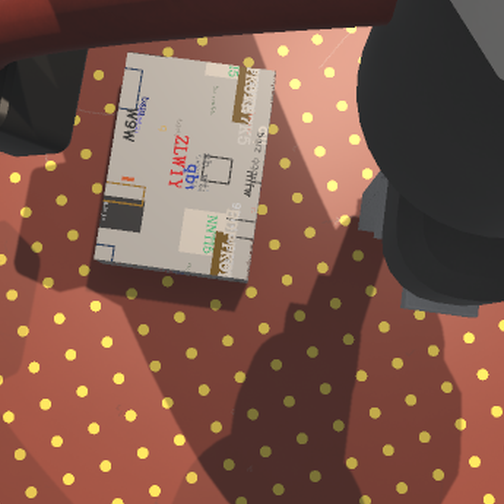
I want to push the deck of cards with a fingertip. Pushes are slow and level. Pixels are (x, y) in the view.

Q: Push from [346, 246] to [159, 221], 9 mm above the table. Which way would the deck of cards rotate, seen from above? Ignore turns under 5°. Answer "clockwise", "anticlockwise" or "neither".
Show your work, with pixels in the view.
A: In the view, it goes mostly left.
The center of mass is at [188, 168].
The push's line passes below the center of mass.
Pushing left, below the center of mass, turns it clockwise.
Answer: clockwise
